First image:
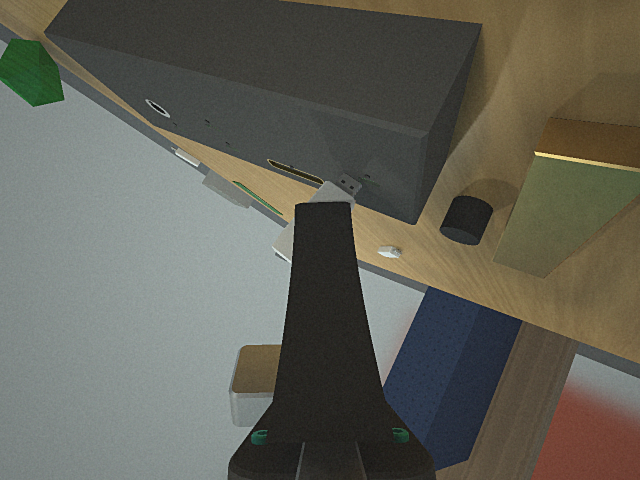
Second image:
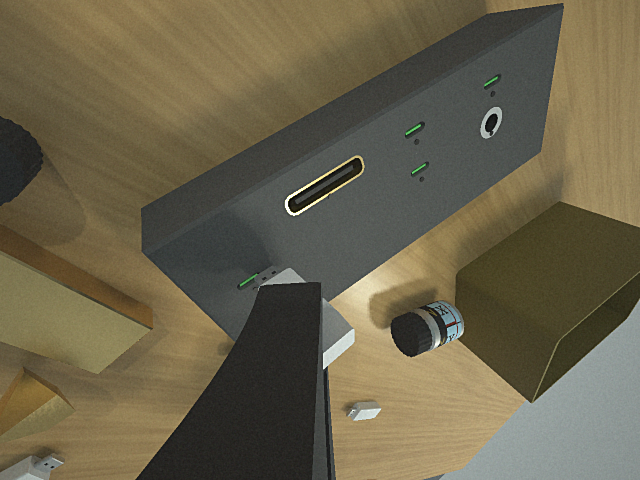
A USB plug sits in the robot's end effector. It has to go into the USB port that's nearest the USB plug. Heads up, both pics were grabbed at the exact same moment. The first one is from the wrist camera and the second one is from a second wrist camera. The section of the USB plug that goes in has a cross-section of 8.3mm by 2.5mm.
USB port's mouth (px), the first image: (368, 182)
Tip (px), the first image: (352, 179)
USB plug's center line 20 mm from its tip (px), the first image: (317, 221)
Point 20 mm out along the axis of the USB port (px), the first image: (342, 233)
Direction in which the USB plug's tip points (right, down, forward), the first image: [0.62, -0.75, 0.22]
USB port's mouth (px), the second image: (249, 281)
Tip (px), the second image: (264, 272)
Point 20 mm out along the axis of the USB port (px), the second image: (269, 322)
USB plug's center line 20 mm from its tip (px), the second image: (300, 309)
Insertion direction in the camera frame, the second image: [-0.46, -0.45, 0.76]
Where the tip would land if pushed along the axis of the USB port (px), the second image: (263, 271)
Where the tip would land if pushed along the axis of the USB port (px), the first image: (354, 177)
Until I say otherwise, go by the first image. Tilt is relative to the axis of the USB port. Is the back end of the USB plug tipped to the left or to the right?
left
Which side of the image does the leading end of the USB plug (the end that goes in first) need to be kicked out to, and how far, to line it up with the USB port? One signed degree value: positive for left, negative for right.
11°
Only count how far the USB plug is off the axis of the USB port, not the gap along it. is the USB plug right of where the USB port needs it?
no
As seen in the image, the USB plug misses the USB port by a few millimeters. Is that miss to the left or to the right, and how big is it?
To the left, 5.3 mm
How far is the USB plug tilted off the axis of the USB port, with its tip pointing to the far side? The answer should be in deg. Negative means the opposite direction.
5
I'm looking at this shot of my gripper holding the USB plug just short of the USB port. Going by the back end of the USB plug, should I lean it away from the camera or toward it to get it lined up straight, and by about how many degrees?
Away from the camera, 5°
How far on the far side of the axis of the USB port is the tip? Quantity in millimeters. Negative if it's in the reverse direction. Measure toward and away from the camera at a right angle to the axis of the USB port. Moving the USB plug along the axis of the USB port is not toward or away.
2.1
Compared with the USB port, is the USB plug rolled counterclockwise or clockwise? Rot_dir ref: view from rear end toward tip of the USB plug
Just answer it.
Clockwise
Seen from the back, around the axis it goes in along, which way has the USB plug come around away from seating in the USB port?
Clockwise
